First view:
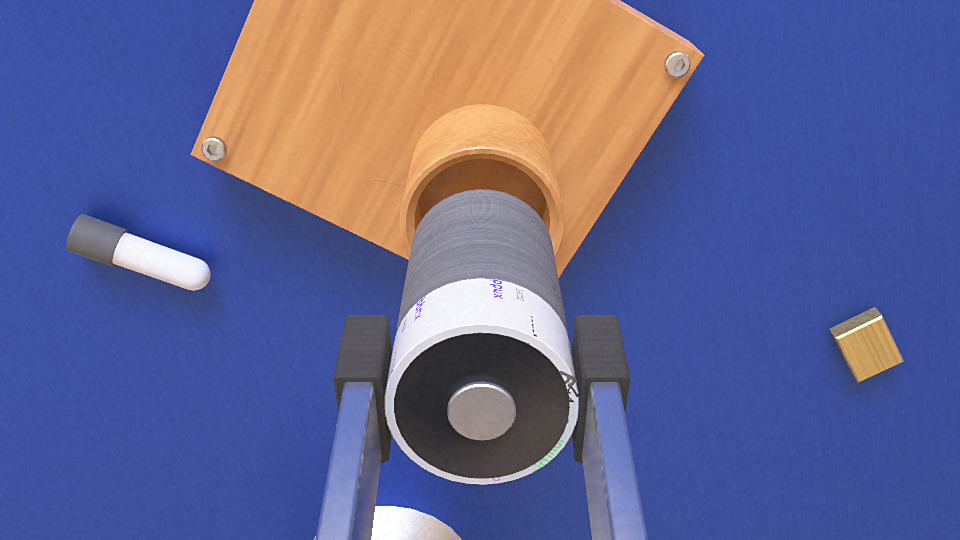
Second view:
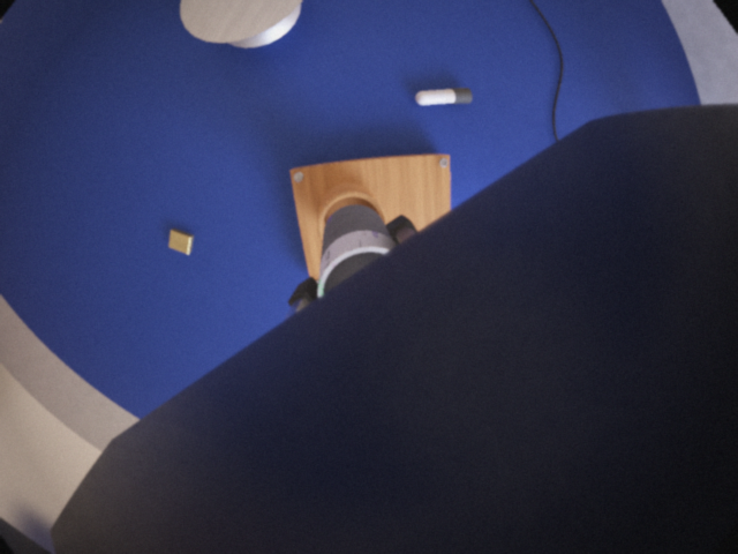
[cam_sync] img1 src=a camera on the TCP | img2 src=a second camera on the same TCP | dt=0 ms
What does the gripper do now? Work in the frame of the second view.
It's lined up and straight, so push it straight in.
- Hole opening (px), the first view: (482, 226)
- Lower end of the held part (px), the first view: (481, 255)
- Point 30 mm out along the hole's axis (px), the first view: (482, 281)
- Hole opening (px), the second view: (352, 226)
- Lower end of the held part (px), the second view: (354, 235)
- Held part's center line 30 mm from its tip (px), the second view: (359, 257)
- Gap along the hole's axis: 16.5 mm
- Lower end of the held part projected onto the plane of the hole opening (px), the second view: (352, 226)
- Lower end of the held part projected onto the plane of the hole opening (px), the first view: (481, 226)
